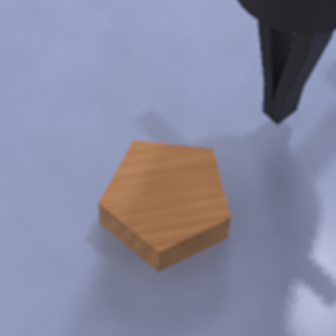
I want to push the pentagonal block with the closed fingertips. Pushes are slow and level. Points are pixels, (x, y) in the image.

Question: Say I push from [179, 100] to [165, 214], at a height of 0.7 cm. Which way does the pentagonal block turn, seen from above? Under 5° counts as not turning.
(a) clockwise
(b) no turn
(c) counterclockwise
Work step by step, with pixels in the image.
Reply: In the image, it goes mostly down.
The center of mass is at [166, 202].
The push's line passes through the center of mass.
Pushing down, through the center of mass, slides it with almost no turn.
Answer: b
